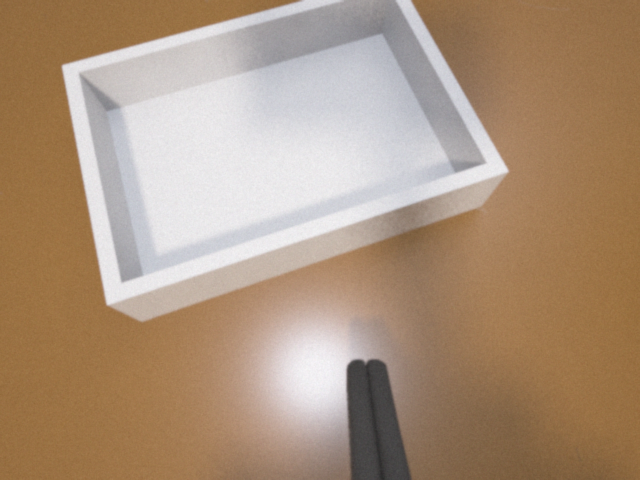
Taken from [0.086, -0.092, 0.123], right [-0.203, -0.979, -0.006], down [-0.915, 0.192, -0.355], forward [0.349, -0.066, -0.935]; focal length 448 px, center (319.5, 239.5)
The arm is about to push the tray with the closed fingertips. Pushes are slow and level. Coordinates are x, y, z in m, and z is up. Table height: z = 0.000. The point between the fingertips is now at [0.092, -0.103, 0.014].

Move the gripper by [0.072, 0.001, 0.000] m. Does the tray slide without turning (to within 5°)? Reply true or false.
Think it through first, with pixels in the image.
The push goes from [365, 370] to [301, 117].
In the image, it goes mostly up.
The center of mass is at [278, 144]. Projected to the push's height, it's at [275, 130].
The push's line passes right of the center of mass.
Pushing up, right of the center of mass, turns it counterclockwise.
Answer: false
